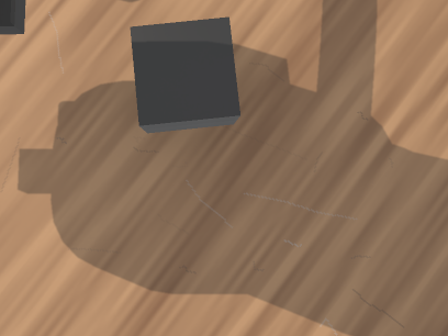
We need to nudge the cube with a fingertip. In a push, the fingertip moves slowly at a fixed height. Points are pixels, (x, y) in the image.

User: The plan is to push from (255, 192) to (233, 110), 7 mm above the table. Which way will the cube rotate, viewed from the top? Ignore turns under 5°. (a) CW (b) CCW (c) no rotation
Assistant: b
